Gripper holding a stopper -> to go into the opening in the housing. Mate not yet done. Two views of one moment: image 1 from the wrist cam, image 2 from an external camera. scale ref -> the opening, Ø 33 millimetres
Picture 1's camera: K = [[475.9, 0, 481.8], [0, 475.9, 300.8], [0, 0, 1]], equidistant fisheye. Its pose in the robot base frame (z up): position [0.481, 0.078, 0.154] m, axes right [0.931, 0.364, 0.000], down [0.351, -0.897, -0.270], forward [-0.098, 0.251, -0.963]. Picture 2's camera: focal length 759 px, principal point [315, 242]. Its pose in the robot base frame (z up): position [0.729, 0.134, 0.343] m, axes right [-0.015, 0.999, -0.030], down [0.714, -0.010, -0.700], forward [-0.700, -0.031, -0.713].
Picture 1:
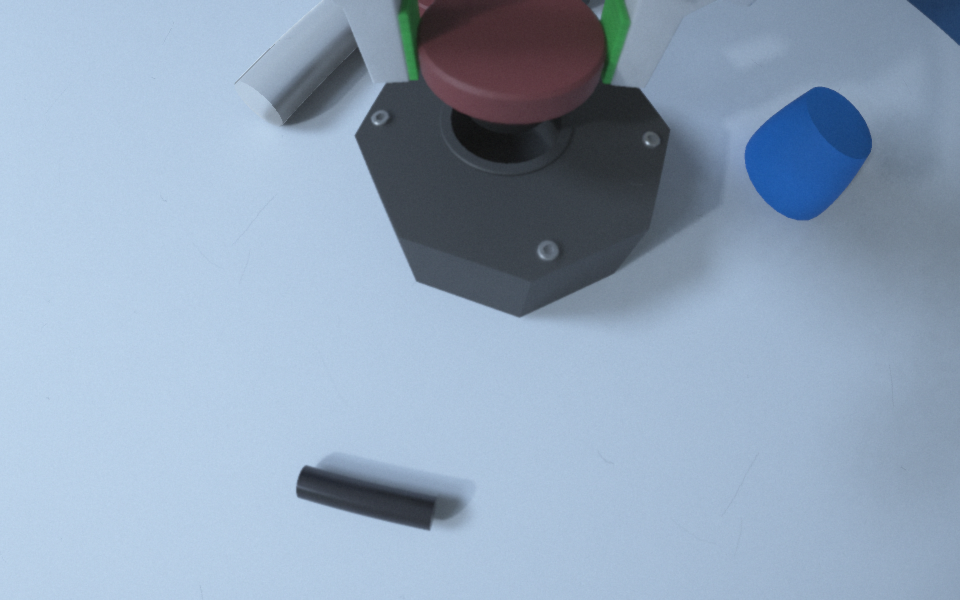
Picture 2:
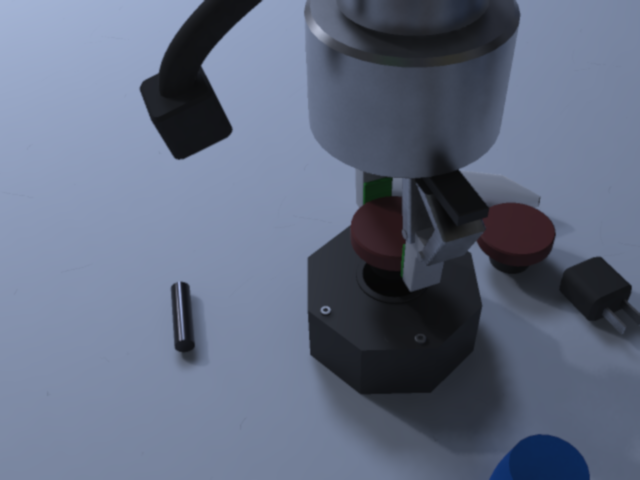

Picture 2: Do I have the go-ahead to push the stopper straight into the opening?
Yes. It's lined up and straight, so slide it straight in.

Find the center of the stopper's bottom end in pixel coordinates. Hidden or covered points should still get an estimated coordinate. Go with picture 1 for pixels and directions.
[507, 98]

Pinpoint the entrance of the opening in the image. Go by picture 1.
[506, 117]

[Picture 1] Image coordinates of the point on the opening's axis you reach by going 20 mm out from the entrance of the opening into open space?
[509, 72]

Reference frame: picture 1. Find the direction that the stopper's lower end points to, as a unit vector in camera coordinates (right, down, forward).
[0.00, 0.27, 0.96]

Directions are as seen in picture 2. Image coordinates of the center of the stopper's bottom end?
[393, 262]

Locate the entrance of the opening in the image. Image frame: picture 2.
[393, 273]

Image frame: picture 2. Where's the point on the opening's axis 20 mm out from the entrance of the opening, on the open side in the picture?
[394, 247]

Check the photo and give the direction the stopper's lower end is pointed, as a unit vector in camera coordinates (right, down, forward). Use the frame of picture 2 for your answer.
[0.03, 0.70, 0.71]

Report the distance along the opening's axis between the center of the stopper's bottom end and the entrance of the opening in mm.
9.2 mm

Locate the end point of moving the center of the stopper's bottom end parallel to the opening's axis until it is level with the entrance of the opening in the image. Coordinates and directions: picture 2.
[392, 273]

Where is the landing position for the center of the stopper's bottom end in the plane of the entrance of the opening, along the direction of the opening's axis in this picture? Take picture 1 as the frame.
[506, 118]
